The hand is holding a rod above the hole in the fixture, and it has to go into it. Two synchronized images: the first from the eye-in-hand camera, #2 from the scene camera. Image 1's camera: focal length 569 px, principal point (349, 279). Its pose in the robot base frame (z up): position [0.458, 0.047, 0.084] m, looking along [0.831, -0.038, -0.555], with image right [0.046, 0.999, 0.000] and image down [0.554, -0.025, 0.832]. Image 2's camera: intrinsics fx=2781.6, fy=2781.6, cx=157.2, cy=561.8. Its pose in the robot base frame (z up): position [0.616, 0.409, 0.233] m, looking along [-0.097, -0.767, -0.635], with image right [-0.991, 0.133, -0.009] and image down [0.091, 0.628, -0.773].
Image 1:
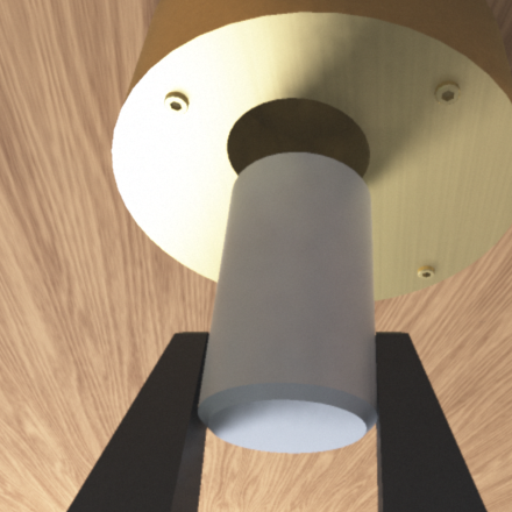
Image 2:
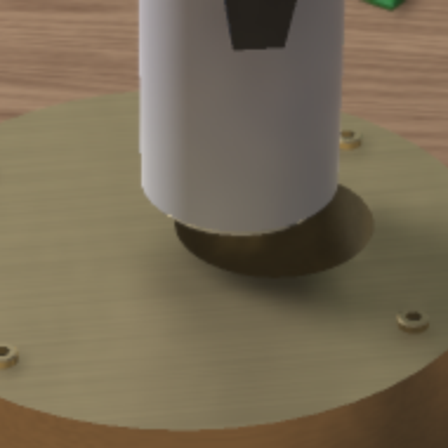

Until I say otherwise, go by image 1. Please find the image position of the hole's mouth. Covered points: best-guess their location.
(298, 156)

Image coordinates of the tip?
(302, 197)

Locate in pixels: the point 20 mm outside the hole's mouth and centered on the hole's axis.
(293, 225)

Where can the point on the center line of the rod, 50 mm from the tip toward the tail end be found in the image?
(289, 407)

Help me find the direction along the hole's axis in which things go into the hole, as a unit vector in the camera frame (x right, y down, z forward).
[0.00, -0.83, 0.55]

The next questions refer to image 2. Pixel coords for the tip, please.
(239, 188)

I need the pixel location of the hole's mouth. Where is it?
(274, 222)

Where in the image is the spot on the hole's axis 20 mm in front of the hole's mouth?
(276, 114)

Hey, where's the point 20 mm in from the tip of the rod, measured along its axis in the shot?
(240, 78)

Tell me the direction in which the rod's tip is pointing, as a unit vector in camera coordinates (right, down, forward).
[0.01, 0.77, 0.63]

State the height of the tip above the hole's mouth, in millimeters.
7.1 mm

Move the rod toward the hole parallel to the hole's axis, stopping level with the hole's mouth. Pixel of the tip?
(239, 226)

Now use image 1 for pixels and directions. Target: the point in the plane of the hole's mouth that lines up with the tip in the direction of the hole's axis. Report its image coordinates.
(303, 174)

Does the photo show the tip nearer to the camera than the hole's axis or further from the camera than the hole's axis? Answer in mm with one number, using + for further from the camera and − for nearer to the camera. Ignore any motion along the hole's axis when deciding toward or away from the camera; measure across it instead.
+5.6

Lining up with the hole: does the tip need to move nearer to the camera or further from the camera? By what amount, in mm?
nearer, 5.6 mm

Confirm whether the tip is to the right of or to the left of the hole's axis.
right

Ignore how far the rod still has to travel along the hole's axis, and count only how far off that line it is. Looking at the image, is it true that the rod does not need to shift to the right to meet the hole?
Yes
